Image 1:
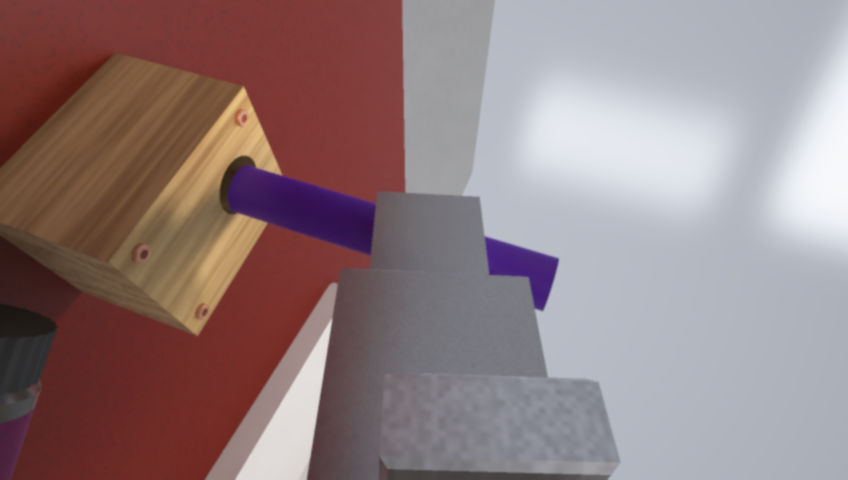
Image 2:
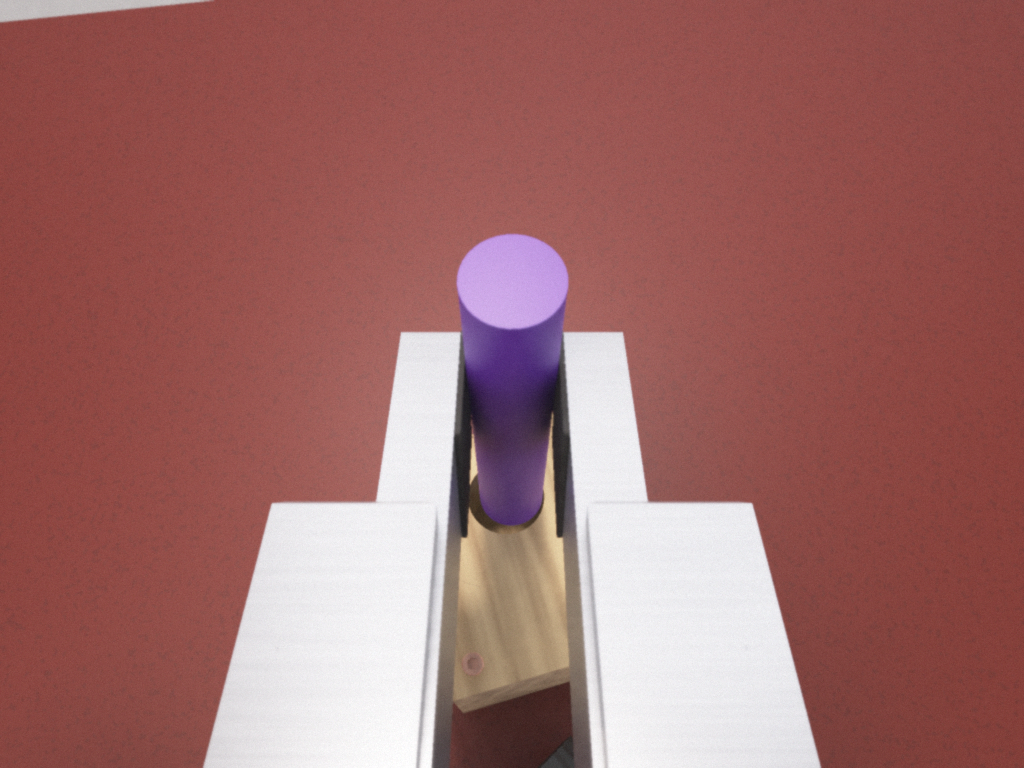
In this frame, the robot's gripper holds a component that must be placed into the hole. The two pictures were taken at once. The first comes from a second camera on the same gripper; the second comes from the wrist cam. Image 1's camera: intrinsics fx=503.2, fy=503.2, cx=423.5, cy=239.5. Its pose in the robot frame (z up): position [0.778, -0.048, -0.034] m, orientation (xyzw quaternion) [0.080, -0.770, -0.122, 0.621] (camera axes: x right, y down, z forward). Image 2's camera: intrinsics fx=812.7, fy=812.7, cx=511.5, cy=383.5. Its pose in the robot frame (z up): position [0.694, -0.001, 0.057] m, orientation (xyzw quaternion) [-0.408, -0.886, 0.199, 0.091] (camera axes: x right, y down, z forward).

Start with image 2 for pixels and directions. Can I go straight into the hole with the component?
Yes. It's lined up and straight, so slide it straight in.
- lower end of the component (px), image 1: (243, 189)
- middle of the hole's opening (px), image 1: (239, 185)
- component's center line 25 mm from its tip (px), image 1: (325, 215)
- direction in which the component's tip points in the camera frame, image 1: [-0.94, -0.29, 0.20]
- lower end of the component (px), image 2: (511, 495)
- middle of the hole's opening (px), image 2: (506, 496)
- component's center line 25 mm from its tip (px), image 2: (511, 454)
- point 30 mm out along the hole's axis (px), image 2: (505, 447)
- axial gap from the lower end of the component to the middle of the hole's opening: 1 mm
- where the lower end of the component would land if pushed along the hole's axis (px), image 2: (511, 496)
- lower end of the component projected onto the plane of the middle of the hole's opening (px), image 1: (240, 188)
